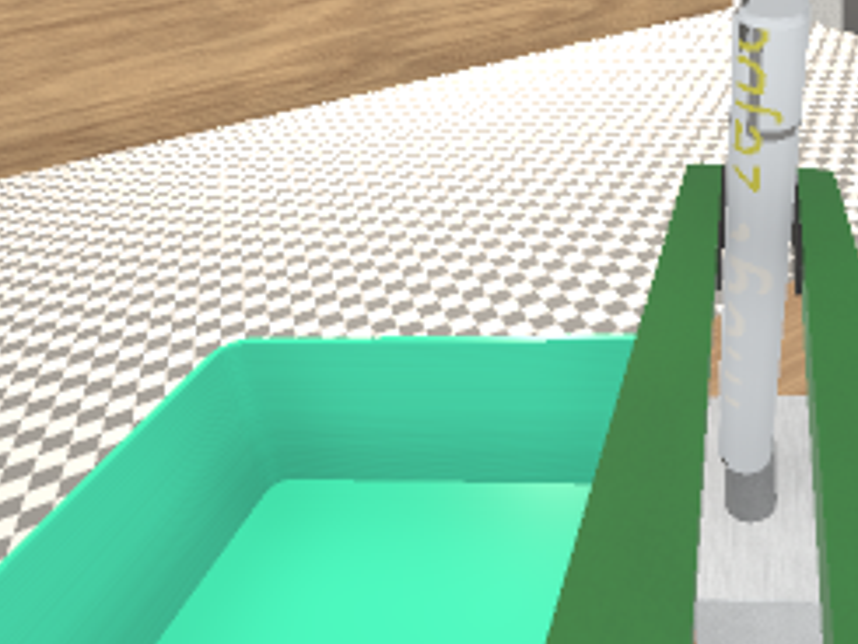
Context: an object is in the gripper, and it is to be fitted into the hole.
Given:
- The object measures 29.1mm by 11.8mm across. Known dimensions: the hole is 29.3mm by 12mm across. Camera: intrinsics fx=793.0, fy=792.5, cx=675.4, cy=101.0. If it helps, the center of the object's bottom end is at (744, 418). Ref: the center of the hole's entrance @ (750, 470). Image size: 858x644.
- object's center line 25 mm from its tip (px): (749, 342)
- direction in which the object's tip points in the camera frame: [0.01, 0.86, 0.52]
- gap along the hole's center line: 18 mm
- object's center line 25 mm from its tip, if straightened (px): (737, 327)
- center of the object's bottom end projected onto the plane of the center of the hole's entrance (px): (749, 478)
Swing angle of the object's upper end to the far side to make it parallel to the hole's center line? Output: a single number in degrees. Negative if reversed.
11
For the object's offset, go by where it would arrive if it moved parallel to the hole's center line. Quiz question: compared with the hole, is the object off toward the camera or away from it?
Toward it
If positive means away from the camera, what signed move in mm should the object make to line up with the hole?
+3 mm
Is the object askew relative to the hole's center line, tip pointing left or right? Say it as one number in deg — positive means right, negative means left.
-5
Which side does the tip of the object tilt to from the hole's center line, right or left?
left
